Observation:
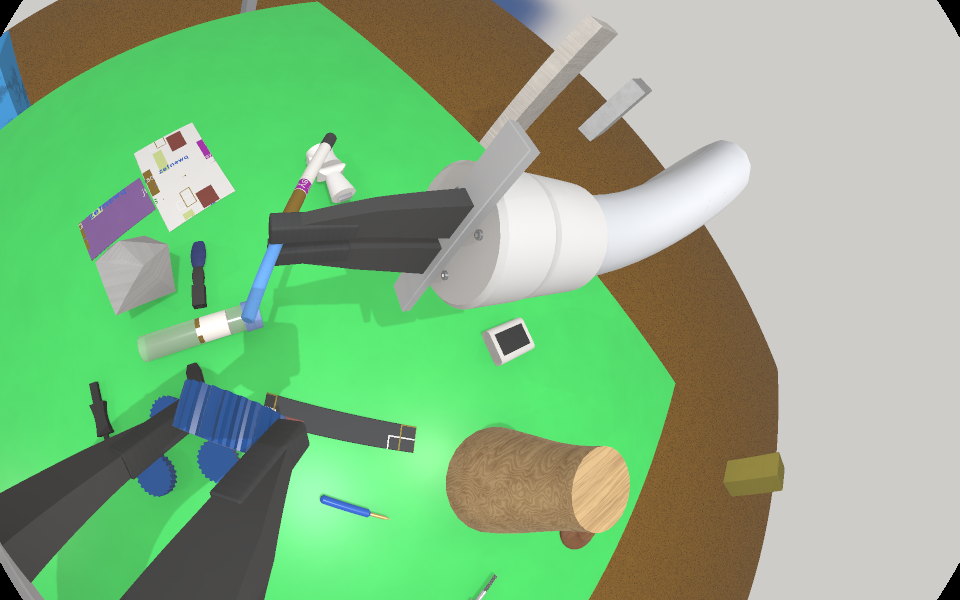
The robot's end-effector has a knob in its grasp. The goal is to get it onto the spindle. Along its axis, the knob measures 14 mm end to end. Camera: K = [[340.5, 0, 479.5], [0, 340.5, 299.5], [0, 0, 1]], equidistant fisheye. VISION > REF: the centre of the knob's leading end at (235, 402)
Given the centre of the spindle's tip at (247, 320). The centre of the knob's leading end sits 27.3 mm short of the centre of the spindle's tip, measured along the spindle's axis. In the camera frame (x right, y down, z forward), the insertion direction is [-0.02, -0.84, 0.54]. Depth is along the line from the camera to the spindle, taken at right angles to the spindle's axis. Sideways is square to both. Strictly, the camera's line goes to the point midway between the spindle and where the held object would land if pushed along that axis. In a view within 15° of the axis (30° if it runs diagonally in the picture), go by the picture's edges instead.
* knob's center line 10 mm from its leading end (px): (227, 433)
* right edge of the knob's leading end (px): (281, 418)
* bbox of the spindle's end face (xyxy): [241, 317, 252, 323]
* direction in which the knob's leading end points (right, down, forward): [0.05, -0.84, 0.54]
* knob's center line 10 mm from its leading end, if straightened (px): (229, 433)
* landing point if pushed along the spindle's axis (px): (255, 323)
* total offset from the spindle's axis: 3.2 mm
